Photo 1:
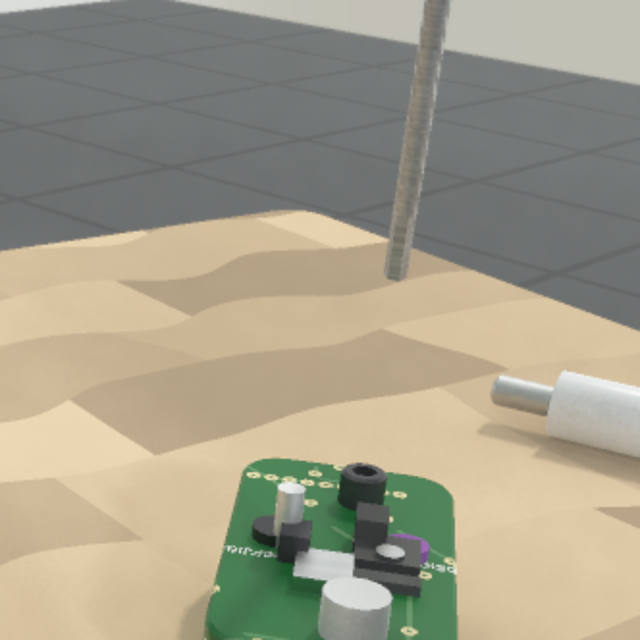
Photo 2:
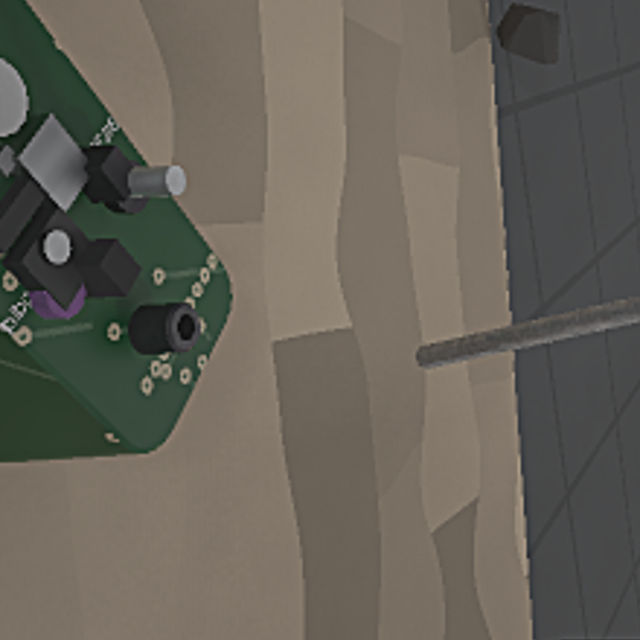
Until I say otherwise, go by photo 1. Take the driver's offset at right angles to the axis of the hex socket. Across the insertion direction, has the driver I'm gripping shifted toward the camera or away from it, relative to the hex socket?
It has shifted away from the camera.
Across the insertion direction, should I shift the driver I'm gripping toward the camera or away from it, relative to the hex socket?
I should shift it toward the camera.
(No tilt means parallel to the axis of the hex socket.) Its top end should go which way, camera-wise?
Away from the camera.
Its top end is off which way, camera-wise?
Toward the camera.
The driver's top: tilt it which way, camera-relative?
Away from the camera.
